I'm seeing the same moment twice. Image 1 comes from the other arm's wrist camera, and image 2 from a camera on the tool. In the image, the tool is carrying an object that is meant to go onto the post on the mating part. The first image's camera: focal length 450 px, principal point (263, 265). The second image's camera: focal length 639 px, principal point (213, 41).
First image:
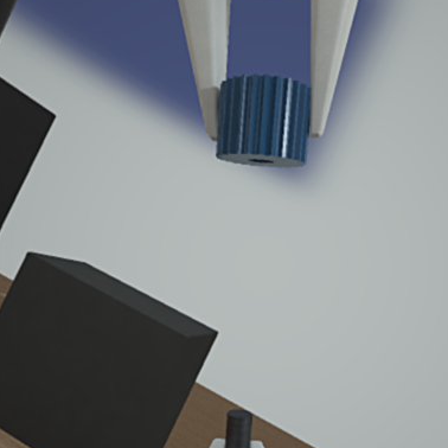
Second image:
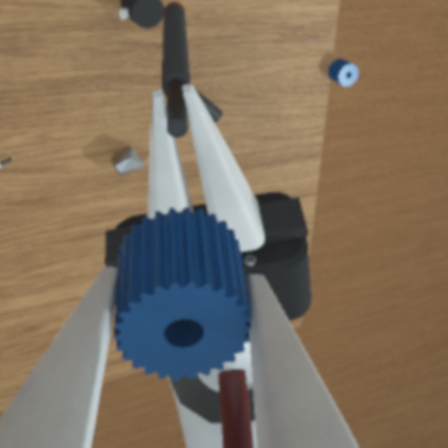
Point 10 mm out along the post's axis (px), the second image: (177, 142)
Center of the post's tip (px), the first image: (240, 413)
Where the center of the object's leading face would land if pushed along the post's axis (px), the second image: (176, 109)
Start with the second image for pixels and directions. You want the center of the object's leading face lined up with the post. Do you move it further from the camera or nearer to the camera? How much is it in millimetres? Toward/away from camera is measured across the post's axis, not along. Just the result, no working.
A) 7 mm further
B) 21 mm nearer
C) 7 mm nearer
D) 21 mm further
A
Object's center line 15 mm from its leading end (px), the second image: (182, 308)
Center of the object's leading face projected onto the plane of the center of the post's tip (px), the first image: (243, 406)
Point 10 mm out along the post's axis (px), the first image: (242, 378)
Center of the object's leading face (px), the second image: (179, 254)
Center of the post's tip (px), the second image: (177, 128)
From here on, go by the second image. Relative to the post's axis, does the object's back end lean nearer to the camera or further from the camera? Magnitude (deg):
6.0 deg further
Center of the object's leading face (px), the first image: (261, 161)
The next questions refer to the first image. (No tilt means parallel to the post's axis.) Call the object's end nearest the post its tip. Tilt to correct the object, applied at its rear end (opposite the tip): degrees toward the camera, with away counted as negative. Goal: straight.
-6.1°
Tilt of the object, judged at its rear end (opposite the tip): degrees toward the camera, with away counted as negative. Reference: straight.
6.1°
